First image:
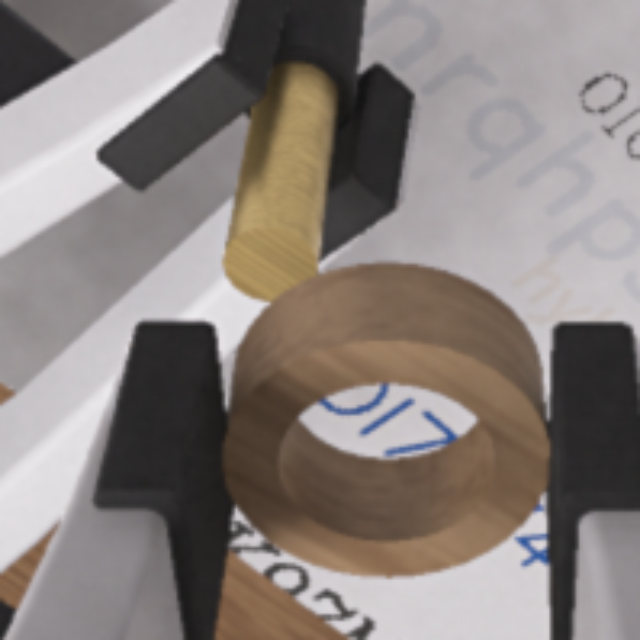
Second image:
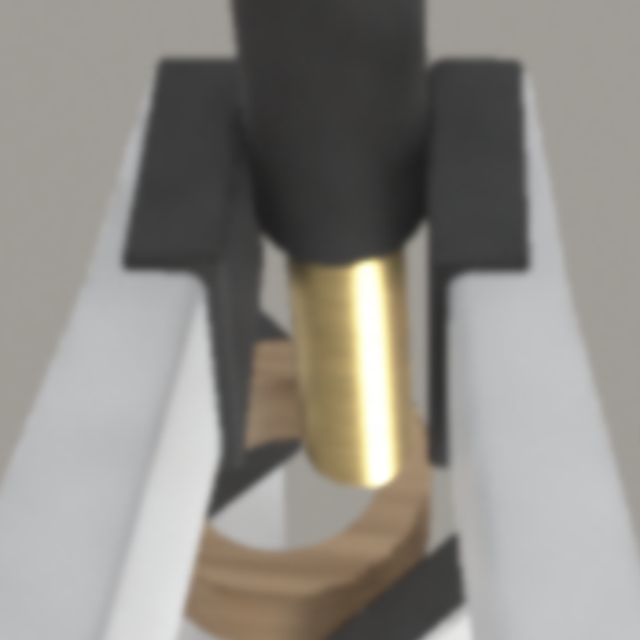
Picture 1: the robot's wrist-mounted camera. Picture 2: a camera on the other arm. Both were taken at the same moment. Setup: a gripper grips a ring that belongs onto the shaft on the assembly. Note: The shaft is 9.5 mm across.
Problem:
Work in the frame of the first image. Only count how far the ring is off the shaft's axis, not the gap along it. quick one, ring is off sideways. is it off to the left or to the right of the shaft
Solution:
to the right

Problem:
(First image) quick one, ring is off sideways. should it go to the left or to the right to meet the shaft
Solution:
to the left

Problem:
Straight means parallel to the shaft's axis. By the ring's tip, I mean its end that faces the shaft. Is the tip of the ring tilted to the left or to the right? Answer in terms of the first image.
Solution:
The tip is tilted to the left.

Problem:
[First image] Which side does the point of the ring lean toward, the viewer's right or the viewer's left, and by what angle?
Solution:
The viewer's left, 2°

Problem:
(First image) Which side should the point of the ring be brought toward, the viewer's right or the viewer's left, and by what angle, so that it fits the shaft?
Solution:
The viewer's right, 2°

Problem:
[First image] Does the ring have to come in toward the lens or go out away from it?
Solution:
out
